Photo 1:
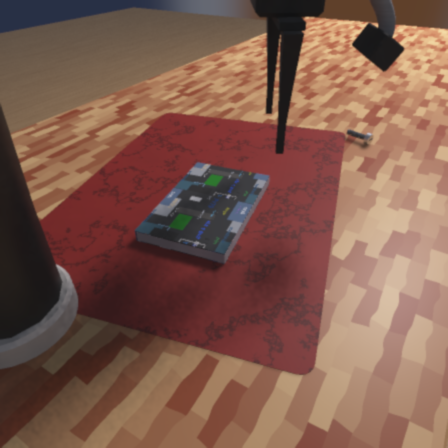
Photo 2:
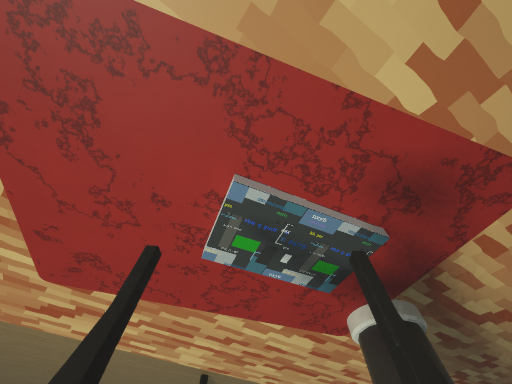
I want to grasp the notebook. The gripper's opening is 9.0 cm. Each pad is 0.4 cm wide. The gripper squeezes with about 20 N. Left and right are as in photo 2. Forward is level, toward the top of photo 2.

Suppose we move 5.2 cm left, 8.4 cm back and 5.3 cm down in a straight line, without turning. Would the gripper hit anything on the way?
No
